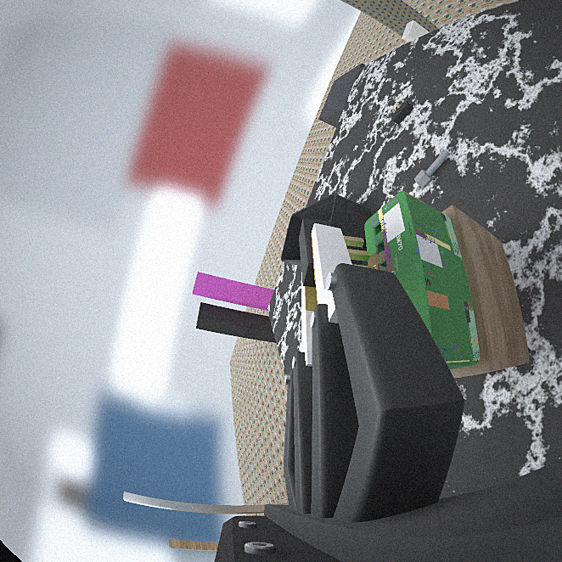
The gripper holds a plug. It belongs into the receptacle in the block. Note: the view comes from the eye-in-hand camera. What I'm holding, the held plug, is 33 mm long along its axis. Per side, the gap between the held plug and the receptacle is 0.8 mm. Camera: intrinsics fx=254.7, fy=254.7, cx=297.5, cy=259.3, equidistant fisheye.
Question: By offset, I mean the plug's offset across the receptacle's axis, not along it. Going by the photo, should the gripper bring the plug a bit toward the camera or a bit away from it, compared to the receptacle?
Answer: A bit away from the camera, 3.8 mm.
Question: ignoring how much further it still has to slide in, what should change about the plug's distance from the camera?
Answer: make it farther
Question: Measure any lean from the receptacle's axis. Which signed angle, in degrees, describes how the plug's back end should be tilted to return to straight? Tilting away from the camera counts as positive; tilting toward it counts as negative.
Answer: -11°
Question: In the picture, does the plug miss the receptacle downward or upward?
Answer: It misses downward in the picture.
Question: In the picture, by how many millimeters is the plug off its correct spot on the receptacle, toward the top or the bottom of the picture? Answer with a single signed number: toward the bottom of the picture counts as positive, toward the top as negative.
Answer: +6.5 mm
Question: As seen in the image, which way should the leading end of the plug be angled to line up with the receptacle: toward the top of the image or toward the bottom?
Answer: bottom
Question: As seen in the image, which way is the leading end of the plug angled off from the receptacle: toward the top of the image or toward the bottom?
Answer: top
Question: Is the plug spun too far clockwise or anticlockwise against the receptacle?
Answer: anticlockwise
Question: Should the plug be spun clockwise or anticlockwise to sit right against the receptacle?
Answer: clockwise
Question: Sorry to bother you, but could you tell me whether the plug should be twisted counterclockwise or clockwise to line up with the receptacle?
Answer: Clockwise
